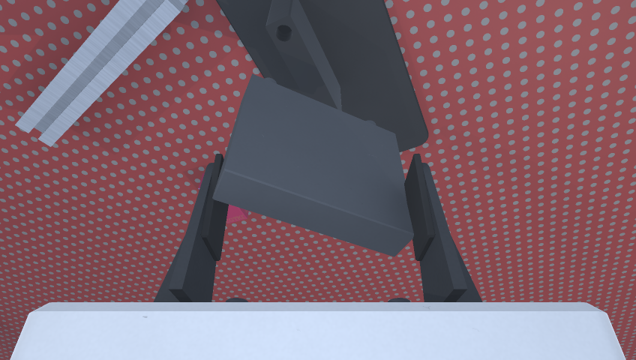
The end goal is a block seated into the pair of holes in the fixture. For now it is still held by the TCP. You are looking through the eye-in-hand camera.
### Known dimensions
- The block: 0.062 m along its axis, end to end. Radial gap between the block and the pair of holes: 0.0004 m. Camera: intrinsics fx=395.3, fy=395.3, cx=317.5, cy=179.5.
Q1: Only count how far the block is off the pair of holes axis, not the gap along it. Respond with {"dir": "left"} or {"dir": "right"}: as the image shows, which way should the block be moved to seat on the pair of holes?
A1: {"dir": "left"}
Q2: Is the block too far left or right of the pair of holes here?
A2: right
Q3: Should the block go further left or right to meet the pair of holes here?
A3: left
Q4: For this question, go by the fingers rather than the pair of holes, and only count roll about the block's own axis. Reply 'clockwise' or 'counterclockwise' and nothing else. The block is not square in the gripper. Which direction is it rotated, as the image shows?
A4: clockwise
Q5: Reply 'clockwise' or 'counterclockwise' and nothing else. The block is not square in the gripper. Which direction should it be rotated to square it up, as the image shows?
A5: counterclockwise
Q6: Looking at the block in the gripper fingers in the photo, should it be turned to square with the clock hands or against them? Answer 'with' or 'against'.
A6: against
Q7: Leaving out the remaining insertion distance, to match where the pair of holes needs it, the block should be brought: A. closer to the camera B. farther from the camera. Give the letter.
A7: B
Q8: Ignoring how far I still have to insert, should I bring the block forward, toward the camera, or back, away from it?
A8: I should bring it back.
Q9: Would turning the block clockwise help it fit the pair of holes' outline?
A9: Yes.
